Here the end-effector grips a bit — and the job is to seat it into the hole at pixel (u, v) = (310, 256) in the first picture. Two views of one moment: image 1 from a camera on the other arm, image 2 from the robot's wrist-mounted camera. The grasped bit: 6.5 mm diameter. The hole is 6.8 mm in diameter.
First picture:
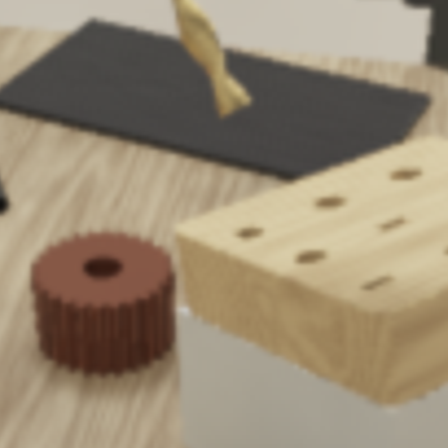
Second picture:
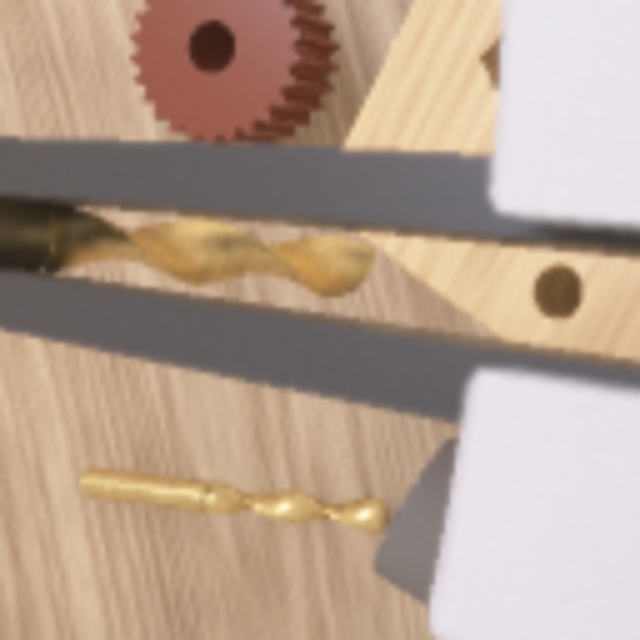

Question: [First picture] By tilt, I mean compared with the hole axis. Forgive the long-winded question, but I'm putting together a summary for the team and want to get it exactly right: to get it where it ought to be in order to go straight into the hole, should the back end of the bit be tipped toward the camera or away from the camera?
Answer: Toward

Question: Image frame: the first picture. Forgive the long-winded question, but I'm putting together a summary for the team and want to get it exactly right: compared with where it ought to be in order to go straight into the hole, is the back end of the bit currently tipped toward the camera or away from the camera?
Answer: Away

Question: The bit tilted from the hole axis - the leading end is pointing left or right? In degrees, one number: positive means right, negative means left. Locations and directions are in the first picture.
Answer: 19

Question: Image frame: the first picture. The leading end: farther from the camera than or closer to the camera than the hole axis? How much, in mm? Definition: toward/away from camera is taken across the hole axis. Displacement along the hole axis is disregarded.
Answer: 5.8 mm farther

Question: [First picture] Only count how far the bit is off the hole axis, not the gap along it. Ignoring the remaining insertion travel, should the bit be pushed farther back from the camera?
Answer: No.
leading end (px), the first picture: (235, 108)
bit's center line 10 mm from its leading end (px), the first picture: (210, 59)
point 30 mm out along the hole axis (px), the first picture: (291, 106)
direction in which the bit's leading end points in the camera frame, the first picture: [0.42, 0.85, 0.31]
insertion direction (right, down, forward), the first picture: [0.09, 0.87, 0.48]
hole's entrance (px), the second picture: (557, 292)
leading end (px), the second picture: (360, 270)
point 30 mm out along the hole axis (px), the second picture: (456, 278)
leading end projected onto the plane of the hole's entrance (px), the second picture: (472, 285)
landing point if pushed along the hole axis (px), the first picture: (256, 252)
